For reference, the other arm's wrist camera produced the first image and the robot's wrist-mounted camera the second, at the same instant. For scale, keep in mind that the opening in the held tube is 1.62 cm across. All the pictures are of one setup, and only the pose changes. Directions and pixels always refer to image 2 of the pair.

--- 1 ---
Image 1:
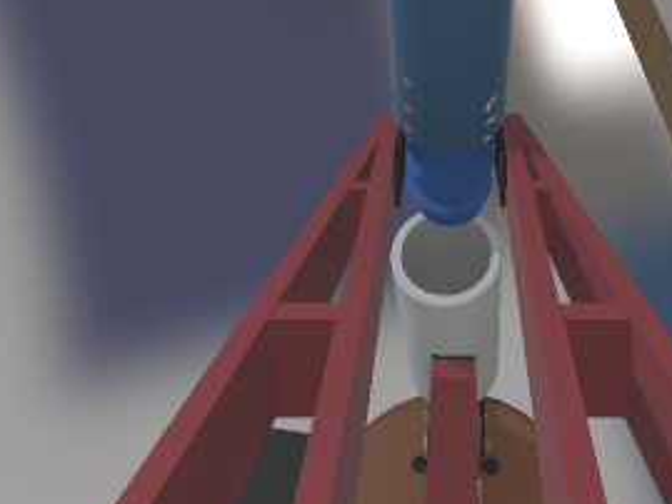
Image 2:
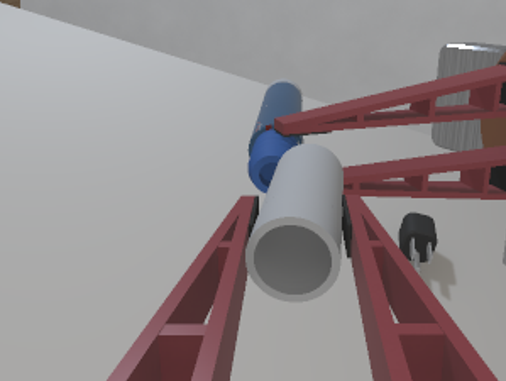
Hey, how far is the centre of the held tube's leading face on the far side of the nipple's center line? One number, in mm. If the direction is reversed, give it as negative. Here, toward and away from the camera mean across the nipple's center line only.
-1
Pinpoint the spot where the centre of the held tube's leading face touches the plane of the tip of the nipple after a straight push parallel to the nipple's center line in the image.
(309, 174)

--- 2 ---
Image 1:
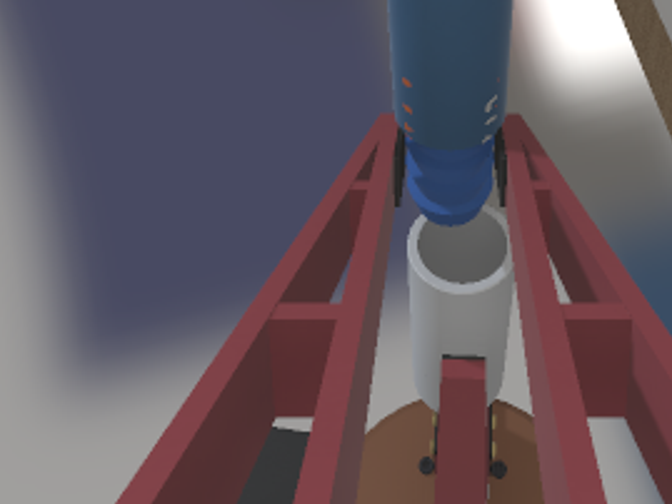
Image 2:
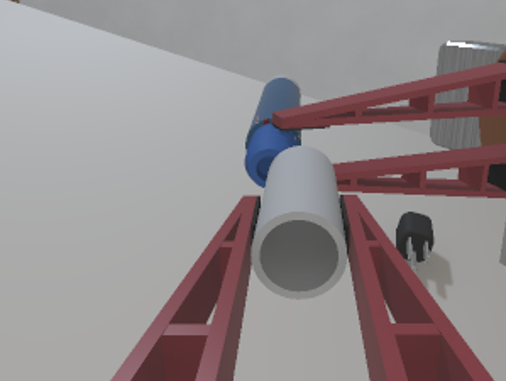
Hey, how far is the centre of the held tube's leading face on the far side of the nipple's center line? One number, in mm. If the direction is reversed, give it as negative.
+2
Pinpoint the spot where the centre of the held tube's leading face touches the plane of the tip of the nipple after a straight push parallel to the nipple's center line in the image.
(301, 177)

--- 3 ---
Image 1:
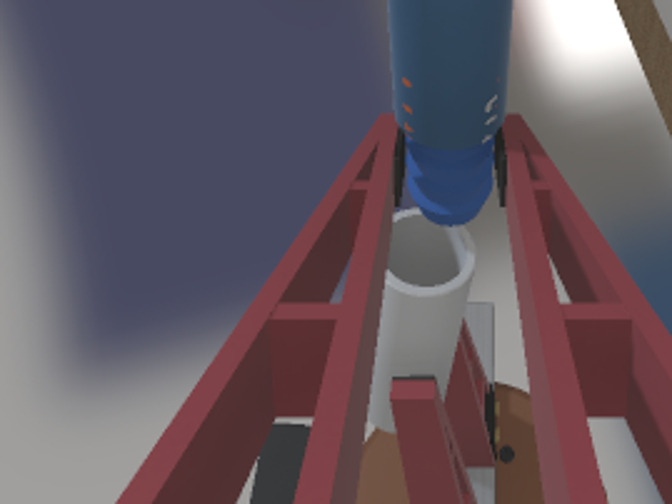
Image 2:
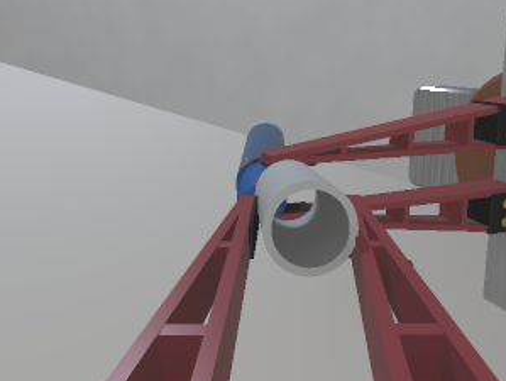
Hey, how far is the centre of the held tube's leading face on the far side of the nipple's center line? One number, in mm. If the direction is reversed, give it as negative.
-5
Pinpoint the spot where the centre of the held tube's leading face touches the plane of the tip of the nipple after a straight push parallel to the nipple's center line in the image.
(288, 189)
